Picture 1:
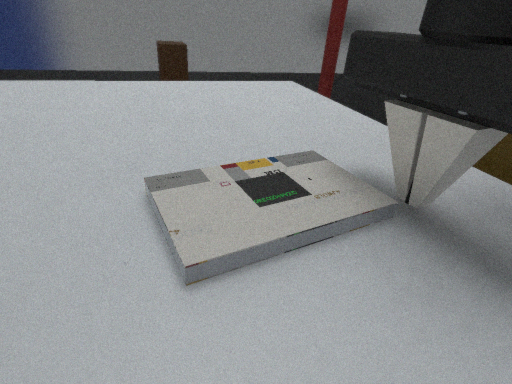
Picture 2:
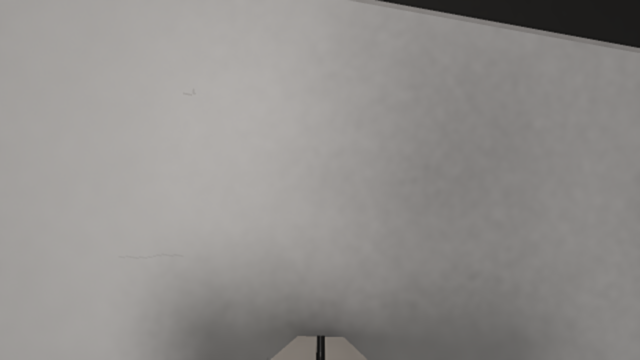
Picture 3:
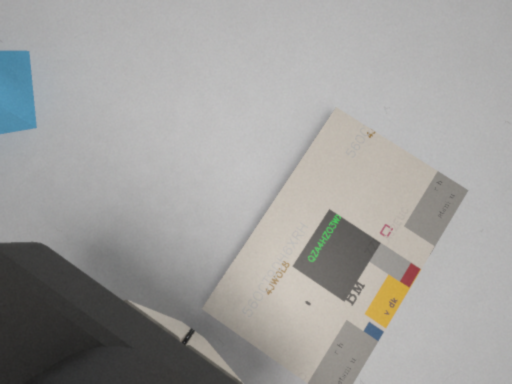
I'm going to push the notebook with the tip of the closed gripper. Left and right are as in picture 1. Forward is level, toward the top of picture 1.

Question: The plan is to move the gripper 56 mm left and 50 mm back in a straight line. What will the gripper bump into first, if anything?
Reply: The notebook
